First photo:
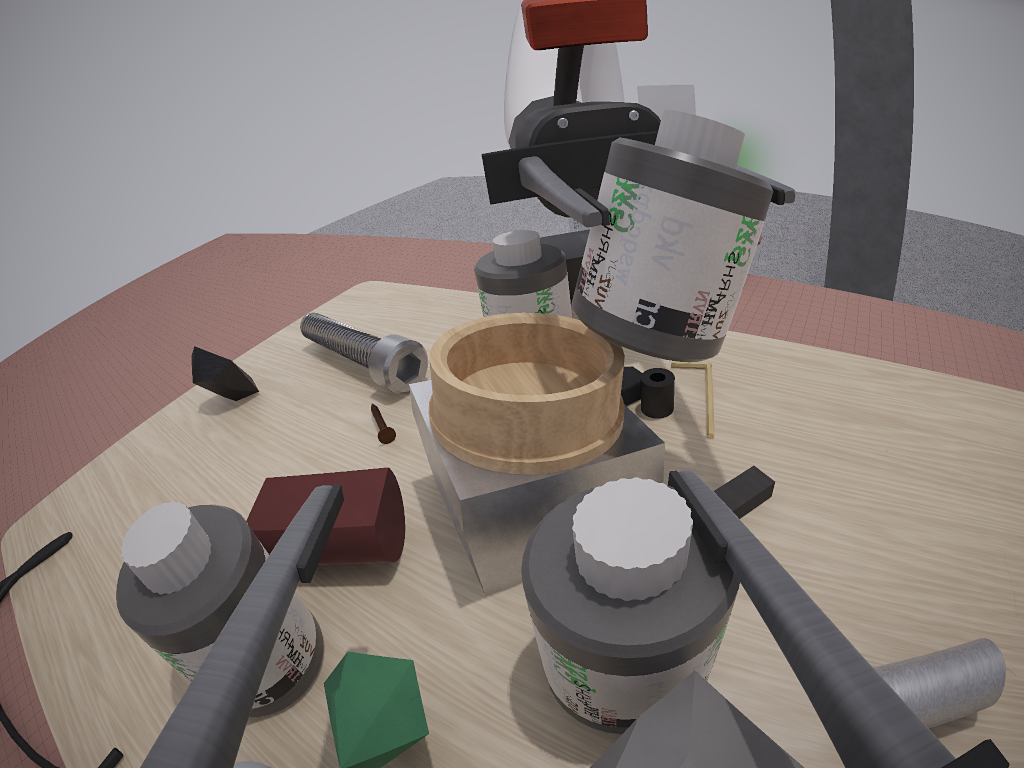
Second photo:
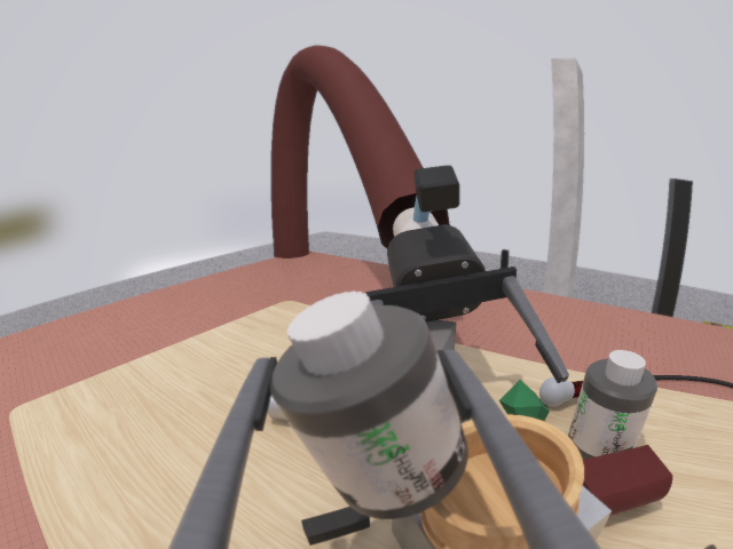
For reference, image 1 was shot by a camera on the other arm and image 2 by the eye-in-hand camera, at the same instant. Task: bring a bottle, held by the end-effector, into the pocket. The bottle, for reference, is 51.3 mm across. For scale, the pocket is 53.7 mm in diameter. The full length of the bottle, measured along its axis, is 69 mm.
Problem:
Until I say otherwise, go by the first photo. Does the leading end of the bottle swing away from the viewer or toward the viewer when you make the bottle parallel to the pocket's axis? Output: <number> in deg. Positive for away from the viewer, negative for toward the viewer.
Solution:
4
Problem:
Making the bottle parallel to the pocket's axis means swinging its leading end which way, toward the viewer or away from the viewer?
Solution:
Away
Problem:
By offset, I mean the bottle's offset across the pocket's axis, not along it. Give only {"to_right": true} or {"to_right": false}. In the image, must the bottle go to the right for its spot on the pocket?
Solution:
{"to_right": false}
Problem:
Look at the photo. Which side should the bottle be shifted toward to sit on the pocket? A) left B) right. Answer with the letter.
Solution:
A
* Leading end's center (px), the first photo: x=645, y=328
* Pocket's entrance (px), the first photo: x=527, y=349
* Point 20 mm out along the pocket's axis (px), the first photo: x=527, y=293
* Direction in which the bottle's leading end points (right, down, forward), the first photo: [-0.20, 0.87, 0.44]
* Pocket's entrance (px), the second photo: x=503, y=467
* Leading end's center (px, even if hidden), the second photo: x=402, y=464
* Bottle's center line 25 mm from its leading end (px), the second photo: x=380, y=421
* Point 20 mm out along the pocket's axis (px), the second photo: x=506, y=432
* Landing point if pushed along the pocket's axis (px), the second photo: x=404, y=479
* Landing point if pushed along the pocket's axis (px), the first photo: x=642, y=352
